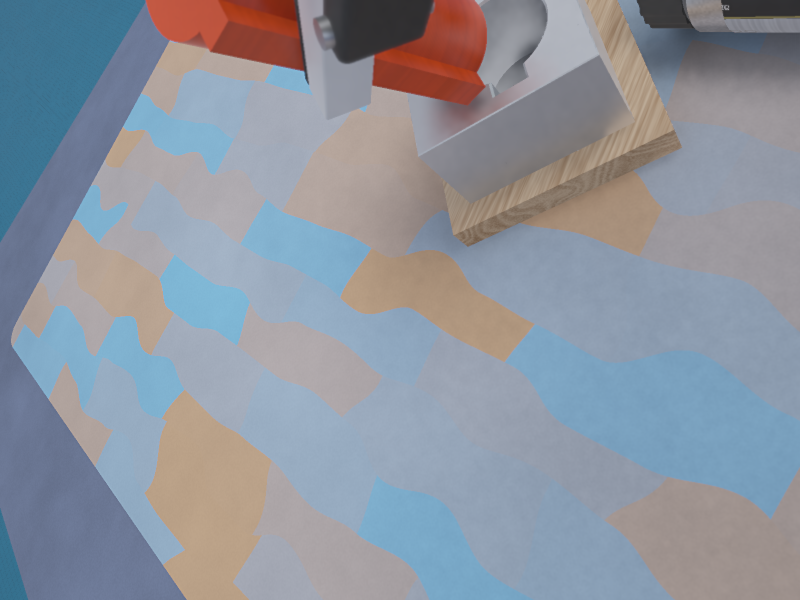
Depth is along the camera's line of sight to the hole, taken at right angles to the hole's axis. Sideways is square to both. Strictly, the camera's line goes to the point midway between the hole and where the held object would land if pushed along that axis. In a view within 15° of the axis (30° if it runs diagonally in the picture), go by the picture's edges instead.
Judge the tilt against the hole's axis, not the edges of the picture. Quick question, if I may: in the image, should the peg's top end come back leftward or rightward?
It should come back 18° rightward.
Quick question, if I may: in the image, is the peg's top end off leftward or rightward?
It is off 18° leftward.
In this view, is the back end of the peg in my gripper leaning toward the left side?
Yes
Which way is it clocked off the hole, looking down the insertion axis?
Counterclockwise
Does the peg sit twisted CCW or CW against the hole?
It sits twisted 8° CCW.
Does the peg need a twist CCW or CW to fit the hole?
It needs an 8° twist CW.
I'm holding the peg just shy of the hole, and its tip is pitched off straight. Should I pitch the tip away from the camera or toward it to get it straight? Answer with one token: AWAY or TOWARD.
TOWARD
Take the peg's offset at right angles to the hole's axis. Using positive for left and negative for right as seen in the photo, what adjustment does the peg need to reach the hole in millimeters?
-12 mm
